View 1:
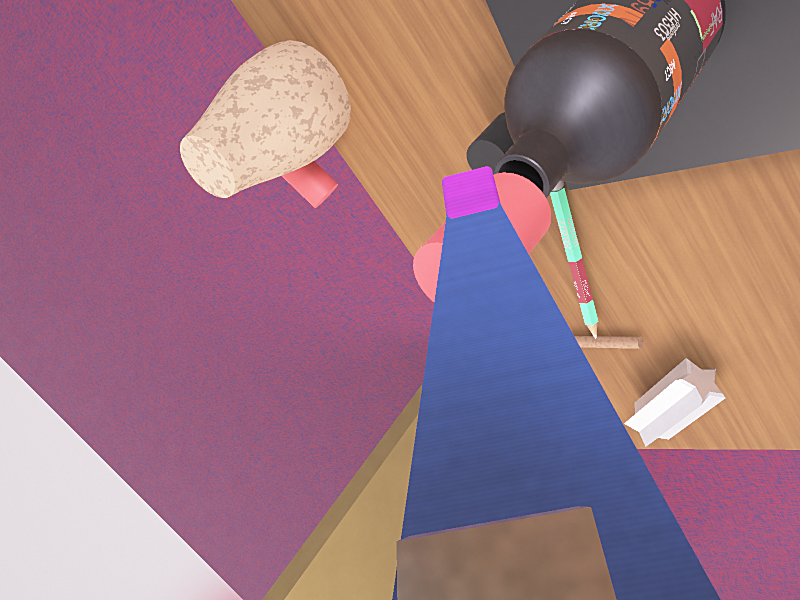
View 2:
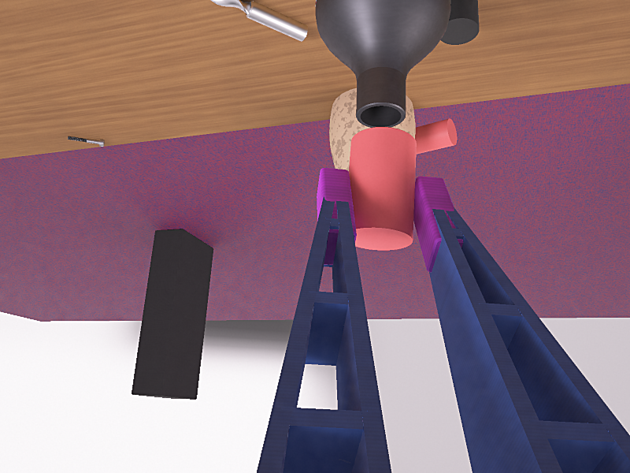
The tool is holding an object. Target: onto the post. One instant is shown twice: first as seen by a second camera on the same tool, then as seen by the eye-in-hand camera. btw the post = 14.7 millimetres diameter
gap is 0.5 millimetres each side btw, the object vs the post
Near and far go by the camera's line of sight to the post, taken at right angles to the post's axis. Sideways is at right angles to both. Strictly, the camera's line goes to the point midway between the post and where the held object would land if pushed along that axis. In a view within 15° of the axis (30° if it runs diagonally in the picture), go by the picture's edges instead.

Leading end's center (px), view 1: (514, 207)
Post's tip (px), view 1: (520, 182)
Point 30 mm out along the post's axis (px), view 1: (460, 255)
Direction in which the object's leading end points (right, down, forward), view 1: [0.54, -0.59, 0.60]
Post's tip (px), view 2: (380, 116)
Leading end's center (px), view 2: (383, 142)
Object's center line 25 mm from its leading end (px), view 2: (378, 225)
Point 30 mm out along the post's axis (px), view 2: (379, 211)
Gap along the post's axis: 10.4 mm
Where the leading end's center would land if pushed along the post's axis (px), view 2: (383, 110)
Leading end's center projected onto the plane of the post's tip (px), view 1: (533, 183)

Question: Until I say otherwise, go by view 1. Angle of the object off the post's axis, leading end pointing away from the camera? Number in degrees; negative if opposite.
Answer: 2

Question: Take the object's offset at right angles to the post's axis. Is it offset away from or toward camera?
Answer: Toward

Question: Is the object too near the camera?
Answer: Yes

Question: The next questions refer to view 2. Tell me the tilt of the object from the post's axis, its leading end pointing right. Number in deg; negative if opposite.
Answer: 2

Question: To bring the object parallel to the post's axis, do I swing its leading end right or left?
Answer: Left
